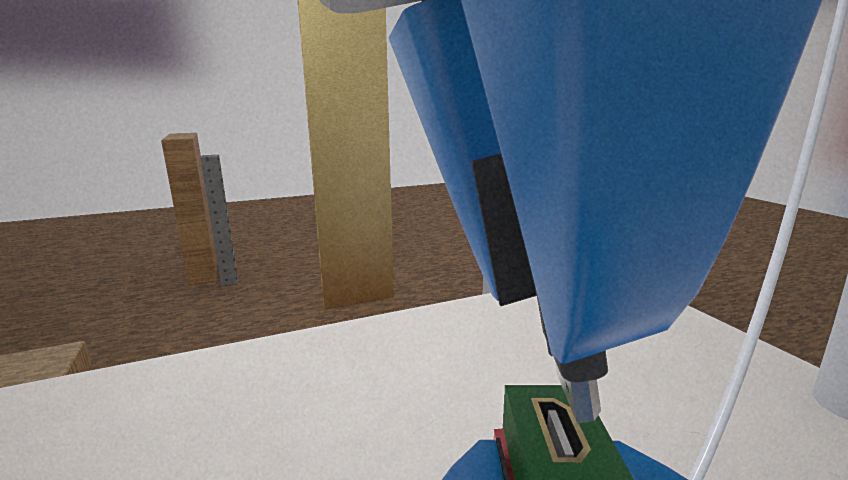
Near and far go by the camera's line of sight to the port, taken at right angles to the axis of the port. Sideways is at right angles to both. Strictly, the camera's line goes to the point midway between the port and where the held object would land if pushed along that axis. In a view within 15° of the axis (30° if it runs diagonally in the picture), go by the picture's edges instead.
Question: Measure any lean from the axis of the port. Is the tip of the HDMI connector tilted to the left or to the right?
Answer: The tip is tilted to the right.
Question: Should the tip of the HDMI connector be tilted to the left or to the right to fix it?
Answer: The tip should be tilted to the left.
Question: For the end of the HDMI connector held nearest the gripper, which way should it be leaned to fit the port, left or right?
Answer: right
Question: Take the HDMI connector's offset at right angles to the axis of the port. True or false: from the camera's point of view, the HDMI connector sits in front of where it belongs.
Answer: False
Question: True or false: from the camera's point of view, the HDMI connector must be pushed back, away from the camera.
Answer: False
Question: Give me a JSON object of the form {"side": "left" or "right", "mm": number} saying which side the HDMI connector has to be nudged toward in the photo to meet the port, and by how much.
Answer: {"side": "left", "mm": 3}
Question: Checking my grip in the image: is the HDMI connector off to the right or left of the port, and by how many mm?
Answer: Right, 3 mm
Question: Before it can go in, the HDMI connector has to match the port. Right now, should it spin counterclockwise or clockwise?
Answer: counterclockwise
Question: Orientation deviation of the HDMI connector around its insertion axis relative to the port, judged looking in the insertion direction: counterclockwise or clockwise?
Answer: clockwise
